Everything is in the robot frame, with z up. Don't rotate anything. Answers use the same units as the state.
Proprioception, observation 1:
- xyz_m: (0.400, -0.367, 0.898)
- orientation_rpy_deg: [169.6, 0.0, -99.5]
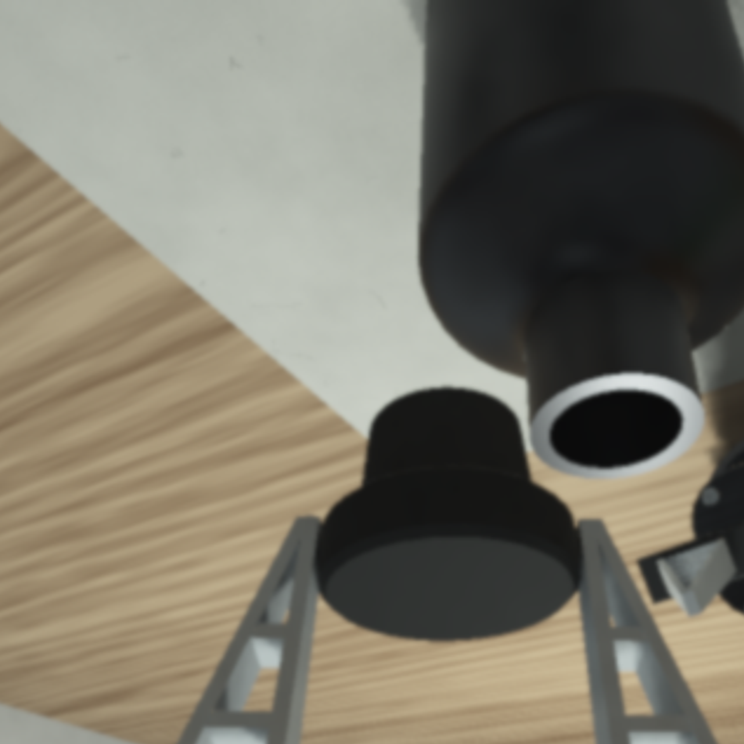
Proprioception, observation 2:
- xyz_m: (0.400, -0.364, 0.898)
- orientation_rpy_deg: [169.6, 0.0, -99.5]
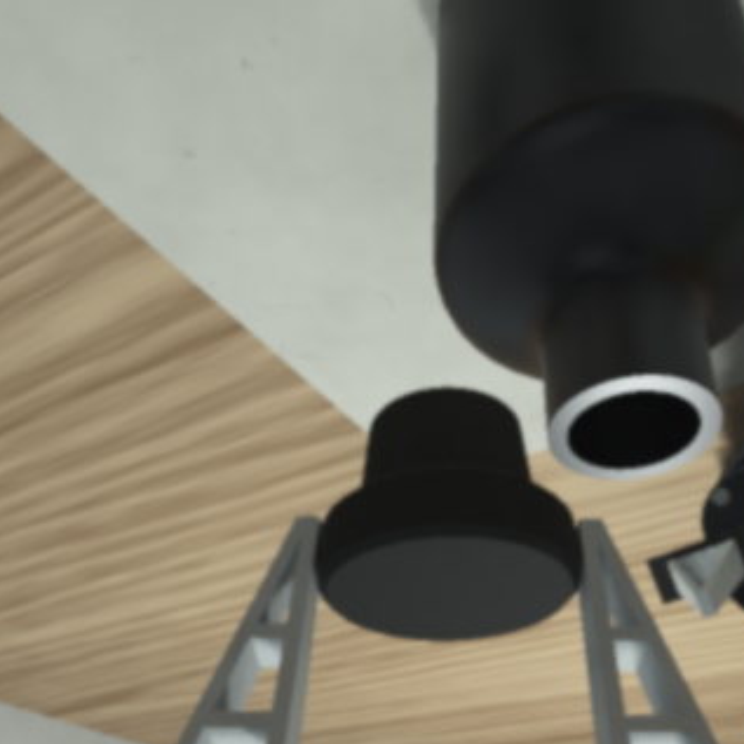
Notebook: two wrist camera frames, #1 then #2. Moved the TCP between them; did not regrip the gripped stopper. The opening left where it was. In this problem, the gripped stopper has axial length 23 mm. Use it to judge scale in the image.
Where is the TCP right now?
(0.400, -0.364, 0.898)
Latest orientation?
[169.6, 0.0, -99.5]
